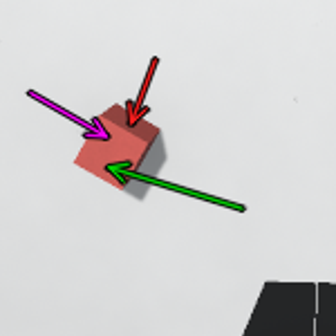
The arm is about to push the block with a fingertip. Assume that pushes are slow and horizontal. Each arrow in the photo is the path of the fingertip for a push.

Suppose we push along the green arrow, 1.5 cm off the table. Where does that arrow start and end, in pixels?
From (242, 208) to (109, 167)

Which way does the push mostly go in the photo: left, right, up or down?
left

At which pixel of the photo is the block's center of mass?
(118, 145)

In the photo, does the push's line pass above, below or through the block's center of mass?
Below it

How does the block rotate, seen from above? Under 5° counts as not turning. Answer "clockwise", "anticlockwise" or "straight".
clockwise
